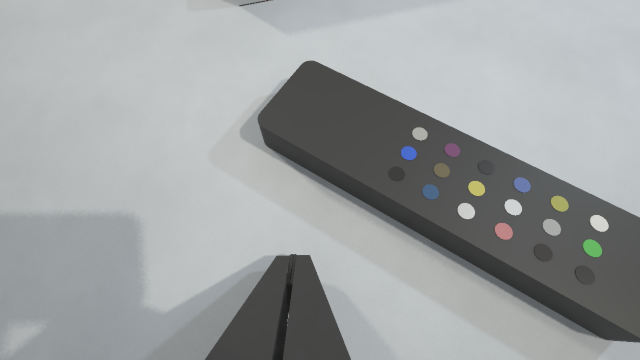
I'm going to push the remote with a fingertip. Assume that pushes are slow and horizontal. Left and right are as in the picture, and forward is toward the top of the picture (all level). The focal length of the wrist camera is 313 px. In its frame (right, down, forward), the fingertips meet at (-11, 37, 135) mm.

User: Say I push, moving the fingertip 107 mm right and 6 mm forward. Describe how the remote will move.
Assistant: It slides, and turns counterclockwise by about 15° (seen from above).

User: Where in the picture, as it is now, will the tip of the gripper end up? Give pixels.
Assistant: (536, 252)

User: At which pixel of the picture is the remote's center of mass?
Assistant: (442, 183)

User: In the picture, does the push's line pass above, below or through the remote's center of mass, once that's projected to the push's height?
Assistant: Below it
